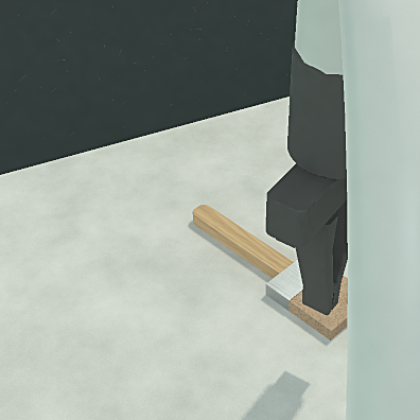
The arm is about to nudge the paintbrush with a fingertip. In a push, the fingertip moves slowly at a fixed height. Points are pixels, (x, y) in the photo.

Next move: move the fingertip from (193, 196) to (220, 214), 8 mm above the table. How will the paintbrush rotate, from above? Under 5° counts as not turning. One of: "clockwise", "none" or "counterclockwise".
none
